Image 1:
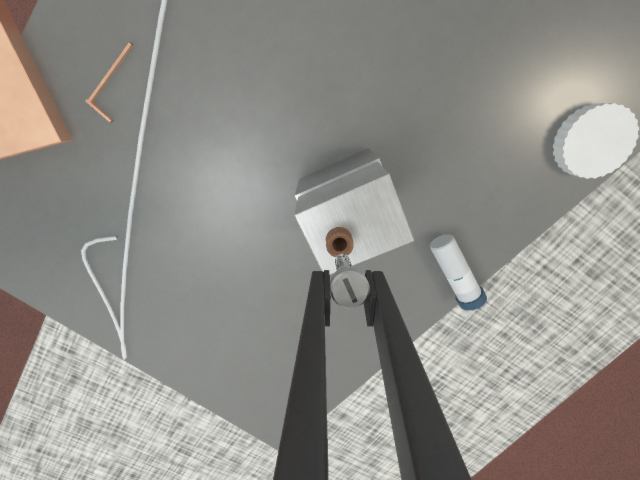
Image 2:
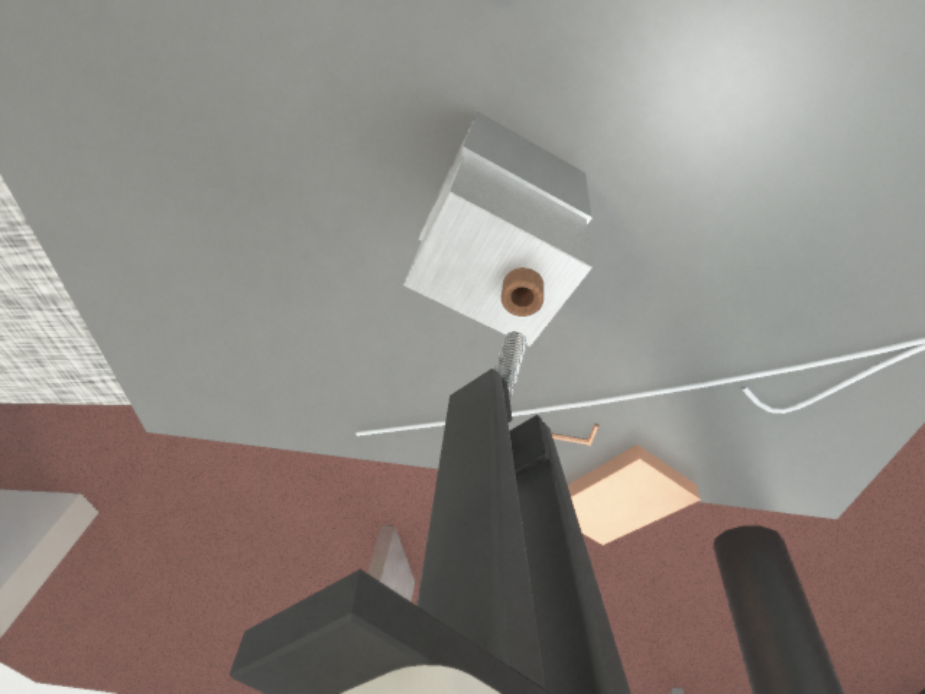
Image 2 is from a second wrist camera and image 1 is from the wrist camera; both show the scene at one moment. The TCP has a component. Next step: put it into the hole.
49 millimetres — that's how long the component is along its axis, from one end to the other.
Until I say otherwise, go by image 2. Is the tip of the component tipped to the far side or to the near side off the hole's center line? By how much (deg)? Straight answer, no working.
Near side, 8 deg
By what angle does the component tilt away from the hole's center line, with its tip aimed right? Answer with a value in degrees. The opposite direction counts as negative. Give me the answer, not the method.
9
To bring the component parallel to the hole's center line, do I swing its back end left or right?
Right
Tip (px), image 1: (342, 260)
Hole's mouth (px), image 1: (339, 245)
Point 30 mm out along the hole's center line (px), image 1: (343, 268)
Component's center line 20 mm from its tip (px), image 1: (344, 270)
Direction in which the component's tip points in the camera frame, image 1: [0.00, -0.17, 0.98]
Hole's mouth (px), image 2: (522, 299)
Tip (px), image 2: (516, 338)
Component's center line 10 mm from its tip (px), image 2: (509, 359)
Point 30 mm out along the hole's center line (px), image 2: (518, 349)
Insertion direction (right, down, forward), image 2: [0.13, -0.63, 0.77]
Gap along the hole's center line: 23.1 mm
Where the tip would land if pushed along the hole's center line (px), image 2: (519, 301)
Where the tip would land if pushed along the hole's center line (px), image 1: (339, 243)
